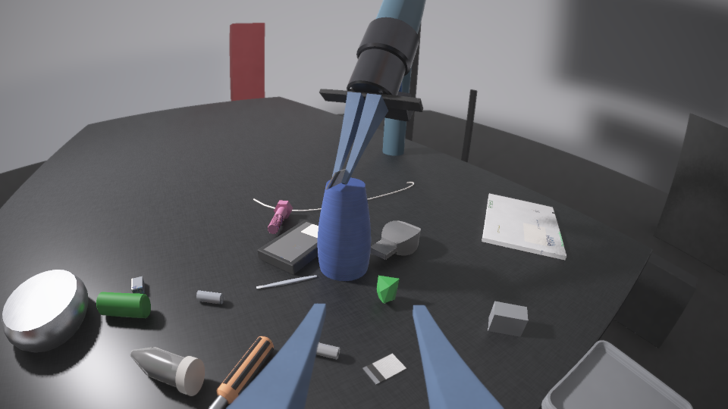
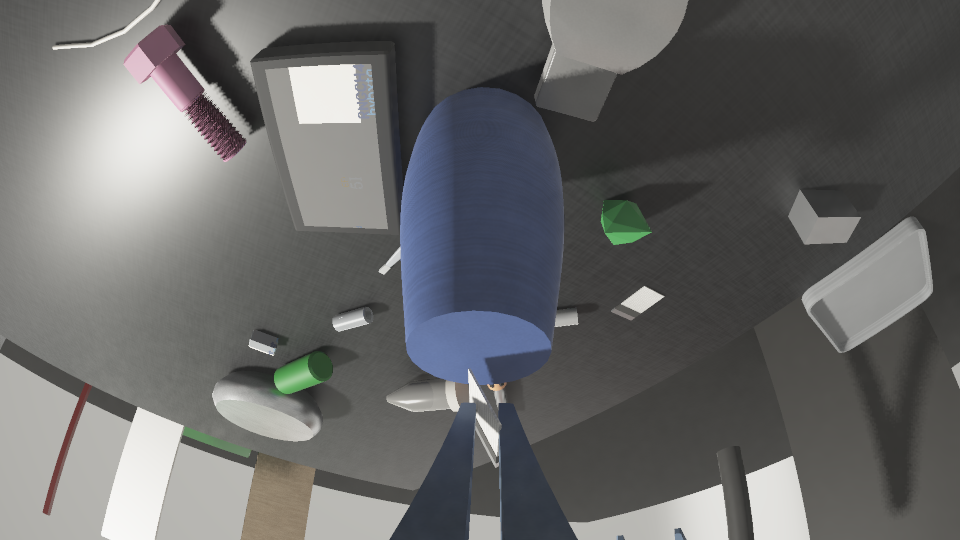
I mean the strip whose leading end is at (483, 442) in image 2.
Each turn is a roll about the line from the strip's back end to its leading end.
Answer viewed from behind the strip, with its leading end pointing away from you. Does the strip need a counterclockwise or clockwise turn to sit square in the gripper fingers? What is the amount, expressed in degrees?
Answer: Clockwise, 26 deg
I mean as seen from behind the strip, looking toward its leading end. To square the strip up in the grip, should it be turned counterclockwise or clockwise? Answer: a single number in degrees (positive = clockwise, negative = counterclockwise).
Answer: 26
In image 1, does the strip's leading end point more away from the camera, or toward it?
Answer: Toward
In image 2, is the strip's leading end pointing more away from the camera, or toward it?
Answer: Away
